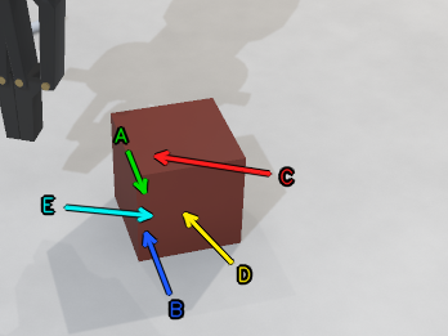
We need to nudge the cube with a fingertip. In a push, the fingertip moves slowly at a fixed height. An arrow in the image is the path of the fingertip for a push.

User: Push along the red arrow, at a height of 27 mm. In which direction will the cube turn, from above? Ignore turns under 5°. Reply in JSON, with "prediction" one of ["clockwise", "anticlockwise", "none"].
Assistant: {"prediction": "anticlockwise"}
